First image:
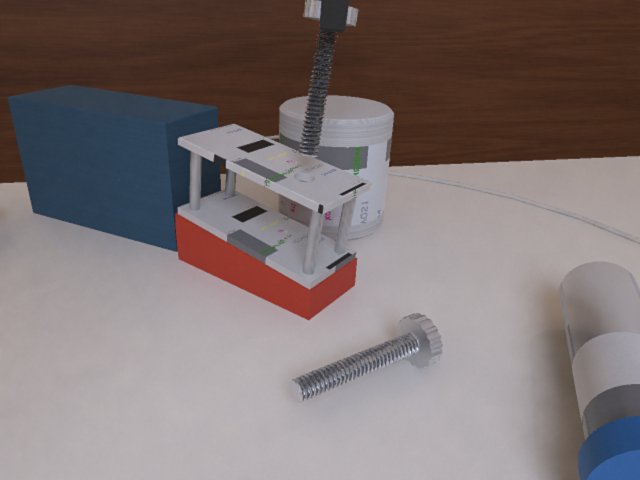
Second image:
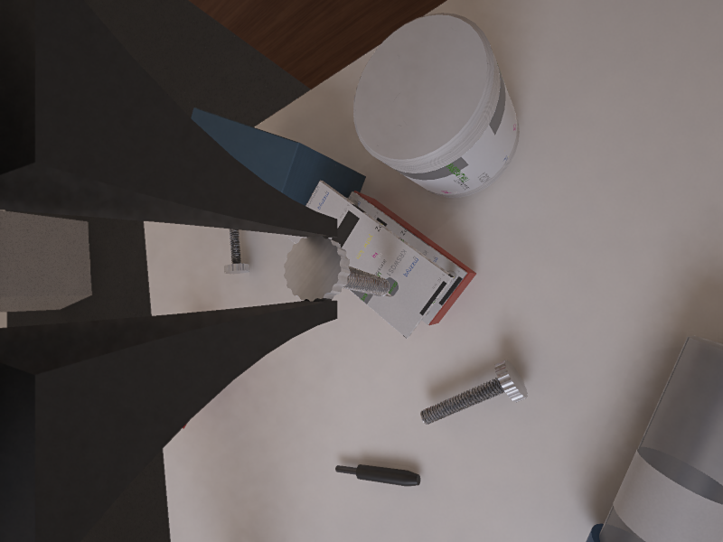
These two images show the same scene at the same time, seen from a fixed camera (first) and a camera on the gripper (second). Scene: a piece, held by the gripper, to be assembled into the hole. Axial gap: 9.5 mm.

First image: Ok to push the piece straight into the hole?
Not yet. Tilt the piece's back end 11° closer to the camera, pivoting on its leading end. Move the piece 0.1 cm closer to the camera. Then slide it straight in.
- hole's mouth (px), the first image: (304, 177)
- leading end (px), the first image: (308, 155)
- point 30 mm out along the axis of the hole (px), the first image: (315, 104)
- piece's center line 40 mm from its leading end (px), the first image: (325, 48)
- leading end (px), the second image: (381, 287)
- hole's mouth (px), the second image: (389, 287)
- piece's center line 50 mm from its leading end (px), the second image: (320, 269)
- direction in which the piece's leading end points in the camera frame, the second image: [0.42, 0.15, 0.90]
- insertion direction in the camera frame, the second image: [0.44, -0.04, 0.90]
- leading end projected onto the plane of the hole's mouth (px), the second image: (389, 285)
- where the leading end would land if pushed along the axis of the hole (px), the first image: (304, 176)
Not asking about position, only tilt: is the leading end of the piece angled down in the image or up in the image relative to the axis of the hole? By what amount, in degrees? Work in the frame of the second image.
down, 10°
